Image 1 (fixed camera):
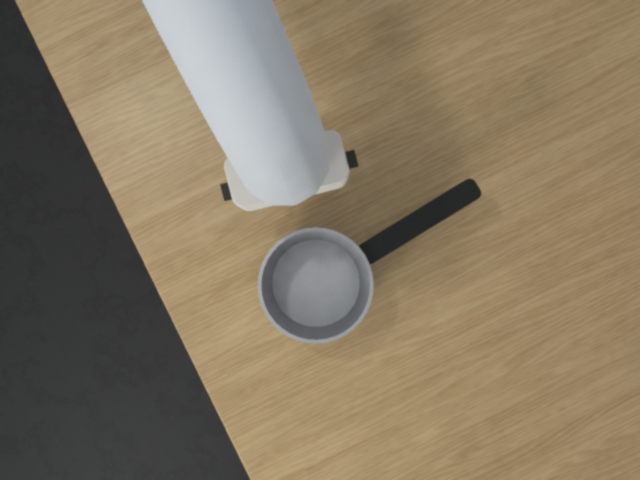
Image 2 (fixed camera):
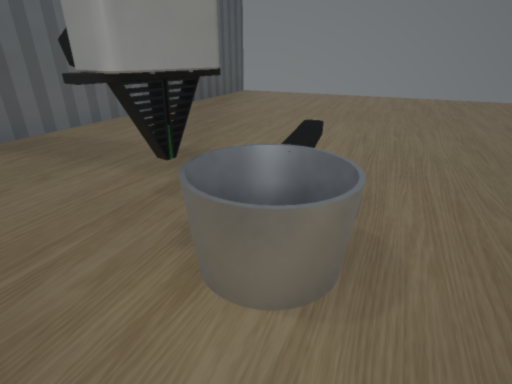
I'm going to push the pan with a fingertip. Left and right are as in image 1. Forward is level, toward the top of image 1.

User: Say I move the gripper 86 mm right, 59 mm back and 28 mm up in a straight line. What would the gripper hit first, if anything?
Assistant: Nothing
